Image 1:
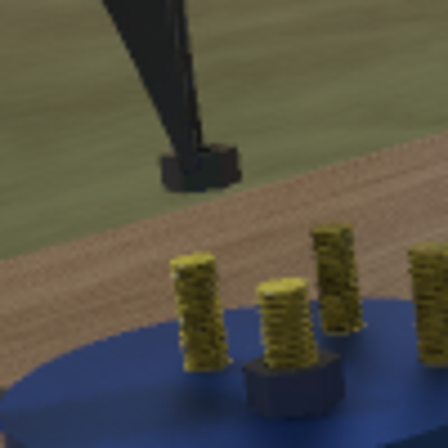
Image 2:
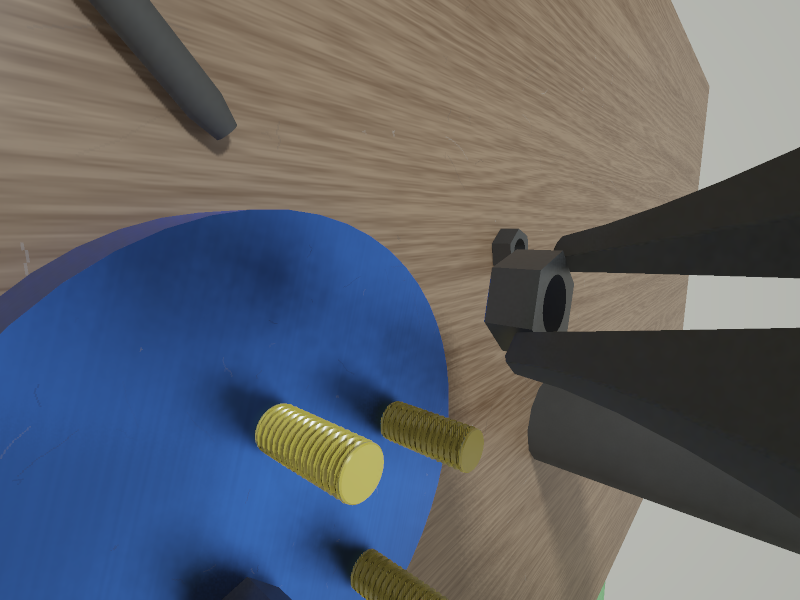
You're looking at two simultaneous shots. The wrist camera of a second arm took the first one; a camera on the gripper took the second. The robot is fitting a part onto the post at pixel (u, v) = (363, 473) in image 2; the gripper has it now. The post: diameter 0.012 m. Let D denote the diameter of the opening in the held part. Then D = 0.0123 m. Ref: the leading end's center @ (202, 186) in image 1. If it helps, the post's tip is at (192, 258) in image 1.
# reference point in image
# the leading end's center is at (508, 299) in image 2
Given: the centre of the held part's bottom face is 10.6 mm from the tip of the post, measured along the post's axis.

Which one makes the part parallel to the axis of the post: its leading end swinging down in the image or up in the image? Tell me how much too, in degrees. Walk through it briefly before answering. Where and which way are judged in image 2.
Leading end at (508, 299)
10 mm back along its center line: (554, 304)
If it were straight, that would be at (554, 304)
The difference has a component of 0.1 px up in the image
At about 4.84 px/mm, that's 0.1 / 4.84 = 0.0 mm
Its back end leans asin(0.0 / 10) = 0° that way
Answer: 0°
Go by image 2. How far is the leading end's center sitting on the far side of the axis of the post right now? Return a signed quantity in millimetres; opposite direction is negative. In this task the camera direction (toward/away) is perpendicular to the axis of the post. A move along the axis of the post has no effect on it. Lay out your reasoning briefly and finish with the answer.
Image 2: leading end at (508, 299), post at (363, 473)
Image 1: leading end at (202, 186), post at (192, 258)
Let g be the gap along the axis, d the offset away from image 2's camera, and s the offset downward in image 2
s ≈ -40.7 mm
In image 2 it looks 12.0 mm out along the axis: 0.79 g + 0.58 d + 0.19 s = 12.0
In image 1 it looks 5.4 mm across the axis (right is positive): 0.95 d + 0.31 s = 5.4
Solving: g = 11.1 mm, d = 19.0 mm
Answer: 19.0
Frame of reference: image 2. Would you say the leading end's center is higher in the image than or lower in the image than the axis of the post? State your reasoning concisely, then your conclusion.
Leading end at (508, 299), post at (363, 473)
Gap along the axis ≈ 10.6 mm
Pushed straight on, it lands at (466, 294)
Its miss has a component of 197.3 px up in the image
Scale that way ≈ 4.84 px/mm
Offset = 197.3 / 4.84 = 40.8 mm
Answer: Higher
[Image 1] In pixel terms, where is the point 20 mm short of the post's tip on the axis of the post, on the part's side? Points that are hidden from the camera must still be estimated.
(182, 179)
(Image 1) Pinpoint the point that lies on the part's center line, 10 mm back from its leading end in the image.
(198, 151)
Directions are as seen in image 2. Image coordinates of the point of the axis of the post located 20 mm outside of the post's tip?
(454, 522)
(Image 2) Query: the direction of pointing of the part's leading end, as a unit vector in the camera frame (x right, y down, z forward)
[-0.76, -0.10, 0.64]
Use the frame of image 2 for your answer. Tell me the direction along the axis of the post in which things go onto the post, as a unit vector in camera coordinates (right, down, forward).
[-0.76, -0.11, 0.64]
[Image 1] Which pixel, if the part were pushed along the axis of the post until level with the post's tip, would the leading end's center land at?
(207, 223)
